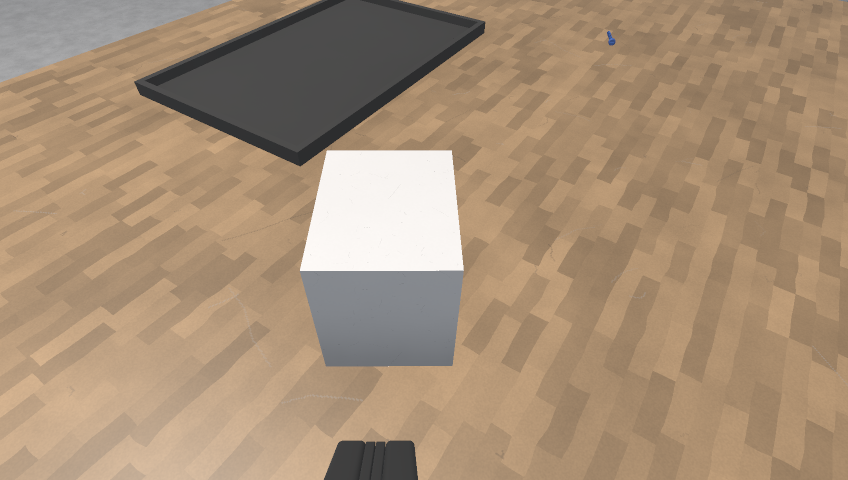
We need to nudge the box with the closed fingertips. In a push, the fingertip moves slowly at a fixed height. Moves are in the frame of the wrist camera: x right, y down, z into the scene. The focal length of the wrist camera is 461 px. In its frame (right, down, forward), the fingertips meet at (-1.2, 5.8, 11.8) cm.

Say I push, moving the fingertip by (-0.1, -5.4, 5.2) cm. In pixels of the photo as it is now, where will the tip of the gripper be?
(387, 250)

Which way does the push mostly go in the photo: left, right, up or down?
up

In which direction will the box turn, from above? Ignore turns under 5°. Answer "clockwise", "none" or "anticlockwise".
none

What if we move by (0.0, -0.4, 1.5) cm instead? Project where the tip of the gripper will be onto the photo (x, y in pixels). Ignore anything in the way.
(381, 427)

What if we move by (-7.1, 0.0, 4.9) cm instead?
(193, 400)

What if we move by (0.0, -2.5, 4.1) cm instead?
(388, 336)

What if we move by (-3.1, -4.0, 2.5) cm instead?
(284, 298)

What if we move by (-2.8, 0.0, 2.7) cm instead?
(294, 424)

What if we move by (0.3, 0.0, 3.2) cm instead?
(396, 418)

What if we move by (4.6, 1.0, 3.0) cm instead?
(531, 451)
